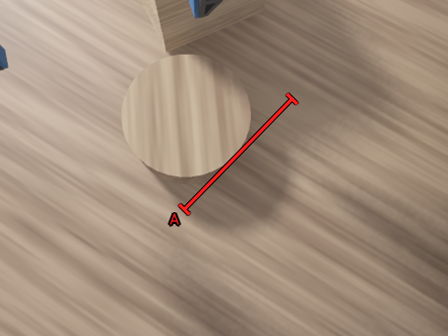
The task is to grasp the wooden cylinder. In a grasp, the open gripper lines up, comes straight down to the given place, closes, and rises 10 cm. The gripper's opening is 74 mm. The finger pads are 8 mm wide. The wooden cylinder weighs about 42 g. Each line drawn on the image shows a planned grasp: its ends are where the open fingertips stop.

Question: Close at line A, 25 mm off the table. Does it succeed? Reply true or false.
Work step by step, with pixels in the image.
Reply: Open fingertips: (184, 209) and (292, 98)
Way in: clear.
Between the pads: nothing. They close 2 mm short of it.
Answer: false
